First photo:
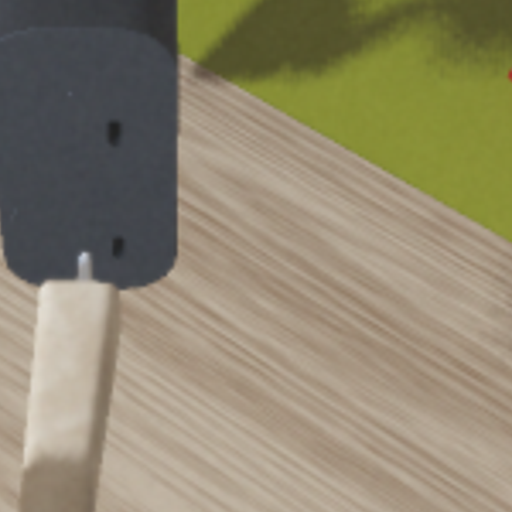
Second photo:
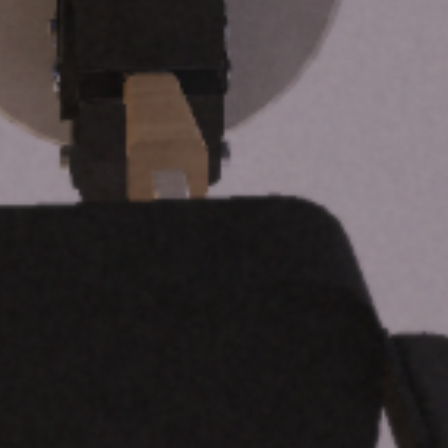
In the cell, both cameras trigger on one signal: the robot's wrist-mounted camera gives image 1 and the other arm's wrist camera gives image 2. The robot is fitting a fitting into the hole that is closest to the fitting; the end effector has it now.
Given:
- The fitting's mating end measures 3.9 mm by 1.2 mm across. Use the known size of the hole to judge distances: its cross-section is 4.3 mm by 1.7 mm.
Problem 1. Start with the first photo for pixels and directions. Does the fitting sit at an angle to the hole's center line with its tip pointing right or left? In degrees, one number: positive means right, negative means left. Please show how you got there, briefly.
Tip at [87, 260]
20 mm back along its center line: [68, 418]
If it were straight, that would be at [79, 416]
The difference has a component of 11.4 px left
At about 10.08 px/mm, that's 11.4 / 10.08 = 1.1 mm
Its back end leans asin(1.1 / 20) = 3° that way, so its tip points right
=> 3
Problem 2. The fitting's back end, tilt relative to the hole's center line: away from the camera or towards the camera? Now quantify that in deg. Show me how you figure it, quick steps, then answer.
If it were straight, the fitting would be seen about 50° from end-on
It's seen about 52° from end-on
Its back end leans 52 - 50 = 2° away from the camera, so its tip points towards the camera
=> 2 deg away
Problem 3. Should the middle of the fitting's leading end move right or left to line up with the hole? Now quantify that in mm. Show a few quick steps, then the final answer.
Tip at [87, 260], hole at [114, 133]
Gap along the axis ≈ 20.9 mm
Pushed straight in, it lands at [93, 128]
Its miss has a component of 21.0 px left
Scale that way ≈ 8.2 px/mm
Offset = 21.0 / 8.2 = 2.6 mm
=> 2.6 mm right
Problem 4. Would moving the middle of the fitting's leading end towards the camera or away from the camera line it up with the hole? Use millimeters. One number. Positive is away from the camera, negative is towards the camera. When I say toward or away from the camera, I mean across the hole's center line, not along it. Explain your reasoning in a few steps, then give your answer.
The first photo: tip at [87, 260], hole at [114, 133]
The second photo: tip at [172, 196], hole at [176, 271]
Let g be the gap along the axis, d the offset away from the first photo's camera, and s the offset to the right in the first photo
s ≈ -2.6 mm
In the first photo it looks 14.1 mm out along the axis: 0.7 g + 0.71 d + 0.01 s = 14.1
In the second photo it looks 0.7 mm across the axis (right is positive): -1.0 d + 0.05 s = 0.7
Solving: g = 21.0 mm, d = -0.8 mm
=> 0.8
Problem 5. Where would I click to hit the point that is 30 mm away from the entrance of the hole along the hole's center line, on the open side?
[107, 333]
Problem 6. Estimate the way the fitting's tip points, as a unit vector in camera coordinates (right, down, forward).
[0.03, -0.70, 0.71]
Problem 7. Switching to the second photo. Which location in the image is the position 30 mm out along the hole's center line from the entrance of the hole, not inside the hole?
[158, 141]
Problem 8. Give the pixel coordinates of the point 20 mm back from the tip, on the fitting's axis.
[158, 132]
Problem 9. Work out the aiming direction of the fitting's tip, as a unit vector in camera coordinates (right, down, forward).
[0.03, 0.42, -0.91]
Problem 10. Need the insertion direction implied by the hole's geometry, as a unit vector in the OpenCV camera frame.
[0.02, 0.47, -0.88]
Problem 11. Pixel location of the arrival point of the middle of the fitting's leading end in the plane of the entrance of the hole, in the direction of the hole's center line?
[186, 293]
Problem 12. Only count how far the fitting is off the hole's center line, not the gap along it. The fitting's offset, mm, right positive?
0.7 mm
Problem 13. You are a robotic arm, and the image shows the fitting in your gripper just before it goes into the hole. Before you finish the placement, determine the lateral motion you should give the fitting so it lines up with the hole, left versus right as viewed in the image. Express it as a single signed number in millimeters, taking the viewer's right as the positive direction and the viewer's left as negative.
-0.7 mm
